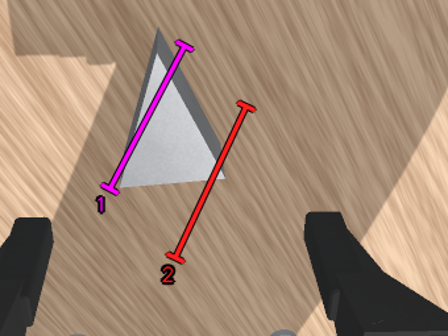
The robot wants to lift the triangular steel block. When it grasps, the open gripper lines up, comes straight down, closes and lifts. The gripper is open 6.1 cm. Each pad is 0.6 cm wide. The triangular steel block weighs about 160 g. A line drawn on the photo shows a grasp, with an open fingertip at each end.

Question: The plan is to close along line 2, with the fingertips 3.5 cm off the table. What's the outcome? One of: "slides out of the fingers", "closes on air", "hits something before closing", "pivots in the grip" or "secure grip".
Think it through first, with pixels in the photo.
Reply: Open fingertips: (175, 257) and (246, 106)
Way in: clear.
Between the pads: nothing. They close 1.1 cm short of it.
Answer: closes on air
